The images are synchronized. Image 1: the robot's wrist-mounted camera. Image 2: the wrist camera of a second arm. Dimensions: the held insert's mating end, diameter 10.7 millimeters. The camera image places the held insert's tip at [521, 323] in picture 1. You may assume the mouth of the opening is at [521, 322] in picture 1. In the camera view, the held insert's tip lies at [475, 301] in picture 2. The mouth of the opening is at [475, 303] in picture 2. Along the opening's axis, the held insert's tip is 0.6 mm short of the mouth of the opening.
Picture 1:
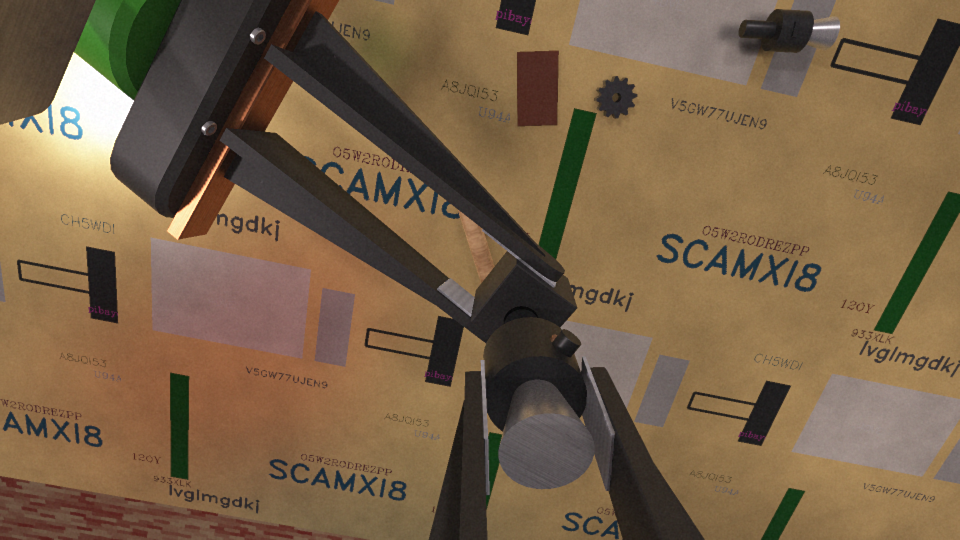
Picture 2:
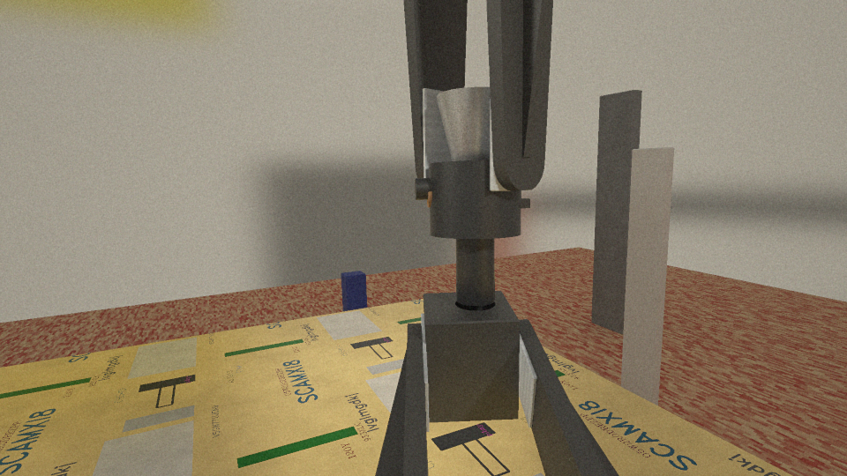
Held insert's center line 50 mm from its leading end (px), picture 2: [474, 119]
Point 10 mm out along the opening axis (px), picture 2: [475, 269]

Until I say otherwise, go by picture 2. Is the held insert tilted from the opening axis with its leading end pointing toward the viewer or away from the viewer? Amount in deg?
Toward, 6 deg

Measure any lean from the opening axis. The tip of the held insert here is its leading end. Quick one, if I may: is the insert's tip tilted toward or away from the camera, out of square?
Toward
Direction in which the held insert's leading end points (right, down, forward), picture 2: [0.02, 0.99, 0.10]
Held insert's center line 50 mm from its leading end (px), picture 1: [542, 432]
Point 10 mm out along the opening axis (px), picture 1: [522, 336]
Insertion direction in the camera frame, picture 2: [0.03, 0.98, 0.21]
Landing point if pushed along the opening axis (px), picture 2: [475, 303]
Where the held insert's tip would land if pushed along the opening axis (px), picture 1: [521, 323]
